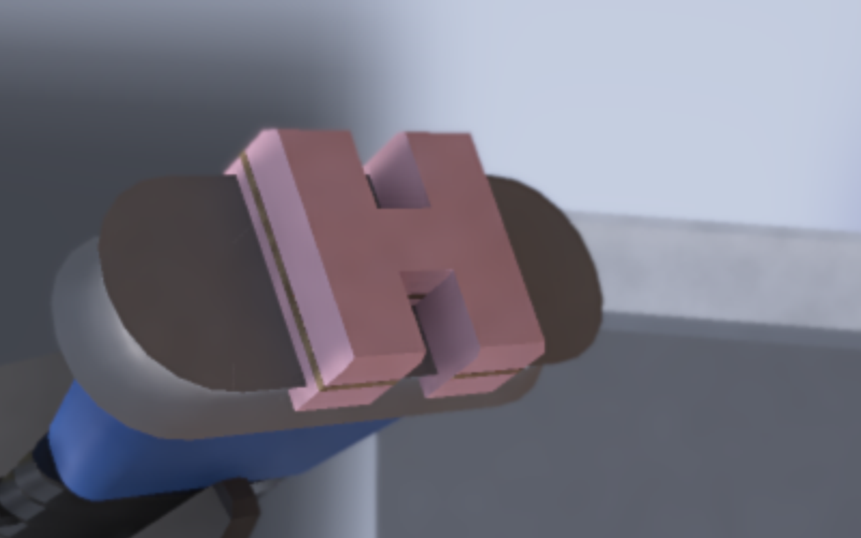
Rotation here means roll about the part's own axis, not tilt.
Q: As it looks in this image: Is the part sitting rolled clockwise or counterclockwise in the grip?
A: clockwise
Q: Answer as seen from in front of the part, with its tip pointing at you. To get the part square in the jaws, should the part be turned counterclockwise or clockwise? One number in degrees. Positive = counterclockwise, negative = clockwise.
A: 11
